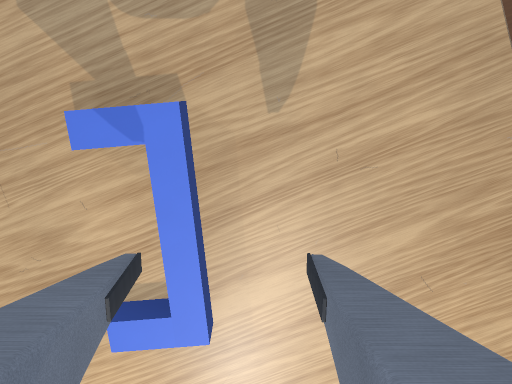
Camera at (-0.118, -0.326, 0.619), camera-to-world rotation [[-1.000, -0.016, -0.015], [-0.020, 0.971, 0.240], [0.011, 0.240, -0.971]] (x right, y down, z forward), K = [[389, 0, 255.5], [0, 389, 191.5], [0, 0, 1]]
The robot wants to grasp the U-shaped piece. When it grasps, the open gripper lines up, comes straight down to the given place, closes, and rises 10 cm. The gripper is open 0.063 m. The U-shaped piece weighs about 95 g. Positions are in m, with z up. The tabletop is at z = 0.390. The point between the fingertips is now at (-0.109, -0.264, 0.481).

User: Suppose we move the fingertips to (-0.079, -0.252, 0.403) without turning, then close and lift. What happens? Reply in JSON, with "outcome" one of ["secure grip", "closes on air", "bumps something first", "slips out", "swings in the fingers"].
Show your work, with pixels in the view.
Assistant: Open fingertips: (127, 224) and (235, 225)
Their height above the table: 0.013 m
Way in: clear.
The fingers overlap it by 0.011 m from their tips.
Width at the pads: 0.020 m
Once gripped, the pads press on it about 5° from head-on.
Weight: about 95 g
Center of mass: (163, 228), 0.010 m horizontally from the middle of where it's gripped
The pads can hold that.
Answer: {"outcome": "secure grip"}

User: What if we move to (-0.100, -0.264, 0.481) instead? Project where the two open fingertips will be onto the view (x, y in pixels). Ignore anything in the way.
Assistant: (117, 261) and (283, 262)

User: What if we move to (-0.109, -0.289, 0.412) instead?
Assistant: (174, 164) and (291, 165)

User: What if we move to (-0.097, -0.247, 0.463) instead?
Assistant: (127, 280) and (271, 281)

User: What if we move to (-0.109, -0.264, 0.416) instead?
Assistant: (174, 212) and (290, 213)

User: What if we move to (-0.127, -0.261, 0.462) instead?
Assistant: (196, 250) and (343, 250)

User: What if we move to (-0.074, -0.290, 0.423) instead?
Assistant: (99, 166) and (224, 167)

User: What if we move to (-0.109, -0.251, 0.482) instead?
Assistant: (140, 295) and (304, 295)
